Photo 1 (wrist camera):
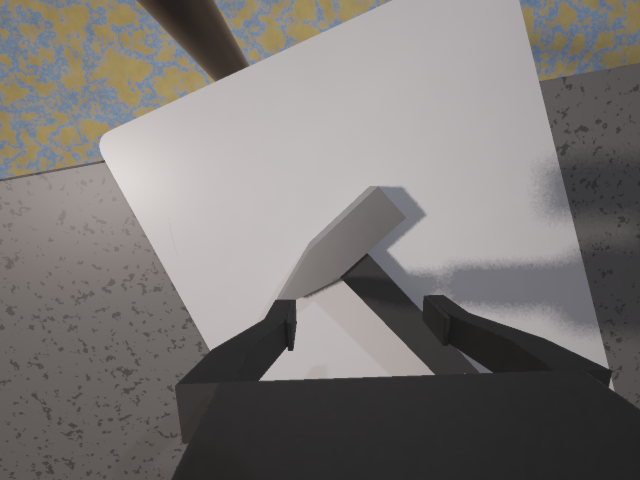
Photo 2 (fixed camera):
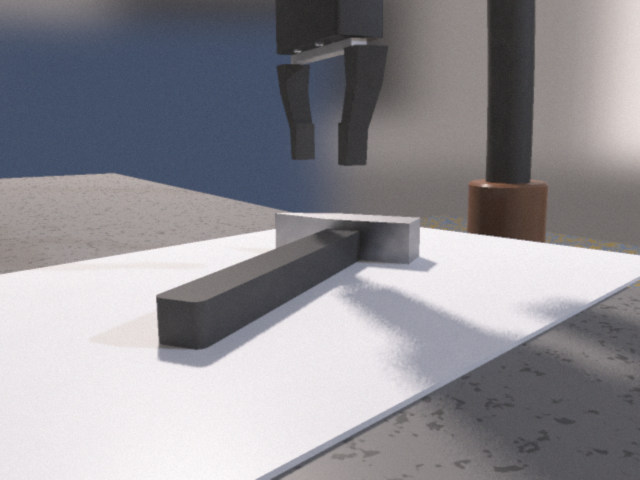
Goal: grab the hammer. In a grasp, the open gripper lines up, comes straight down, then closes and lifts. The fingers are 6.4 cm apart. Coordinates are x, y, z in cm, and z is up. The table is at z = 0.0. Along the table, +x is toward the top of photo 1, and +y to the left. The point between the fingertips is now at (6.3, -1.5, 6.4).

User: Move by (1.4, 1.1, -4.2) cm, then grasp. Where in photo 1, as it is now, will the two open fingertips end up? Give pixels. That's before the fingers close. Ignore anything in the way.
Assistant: (283, 263) and (383, 260)

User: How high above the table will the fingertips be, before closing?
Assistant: 2.2 cm

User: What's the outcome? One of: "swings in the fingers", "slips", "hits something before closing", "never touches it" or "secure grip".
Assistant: secure grip
